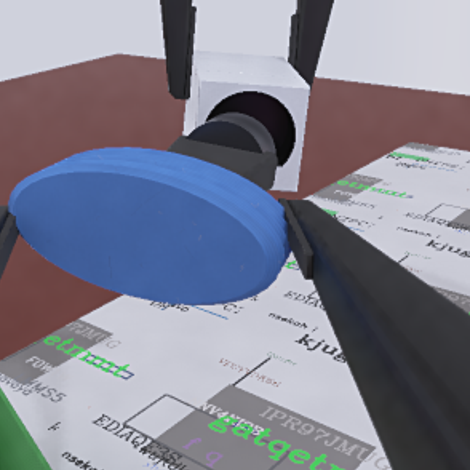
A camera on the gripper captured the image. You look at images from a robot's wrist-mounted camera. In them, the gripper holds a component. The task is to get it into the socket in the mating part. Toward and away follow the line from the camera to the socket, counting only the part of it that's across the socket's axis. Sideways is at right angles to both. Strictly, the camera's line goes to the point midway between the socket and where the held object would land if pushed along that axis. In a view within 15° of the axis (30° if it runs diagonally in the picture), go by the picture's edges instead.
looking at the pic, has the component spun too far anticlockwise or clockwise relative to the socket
clockwise
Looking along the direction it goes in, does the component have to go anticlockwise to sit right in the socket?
Yes
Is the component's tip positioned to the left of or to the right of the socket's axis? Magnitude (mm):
Left, 4.6 mm
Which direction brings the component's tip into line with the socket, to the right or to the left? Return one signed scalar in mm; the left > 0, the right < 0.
-4.6
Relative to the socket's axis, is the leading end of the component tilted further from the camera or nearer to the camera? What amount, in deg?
Further, 12°
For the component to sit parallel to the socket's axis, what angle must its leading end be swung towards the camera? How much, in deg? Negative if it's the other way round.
12
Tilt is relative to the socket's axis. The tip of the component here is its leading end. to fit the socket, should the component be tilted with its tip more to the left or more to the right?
left
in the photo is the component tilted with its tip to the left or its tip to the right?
right
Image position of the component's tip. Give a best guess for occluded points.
(235, 153)
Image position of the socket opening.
(249, 136)
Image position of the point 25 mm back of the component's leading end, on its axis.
(207, 176)
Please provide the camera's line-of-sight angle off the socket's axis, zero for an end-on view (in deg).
17°
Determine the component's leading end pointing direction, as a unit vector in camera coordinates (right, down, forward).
[0.34, -0.15, 0.93]
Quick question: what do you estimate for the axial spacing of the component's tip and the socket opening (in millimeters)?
7.7 mm
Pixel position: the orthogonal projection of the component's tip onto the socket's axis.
(253, 145)
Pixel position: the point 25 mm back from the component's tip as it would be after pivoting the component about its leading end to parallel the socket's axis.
(247, 187)
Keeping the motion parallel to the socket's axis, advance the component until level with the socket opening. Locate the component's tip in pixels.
(232, 144)
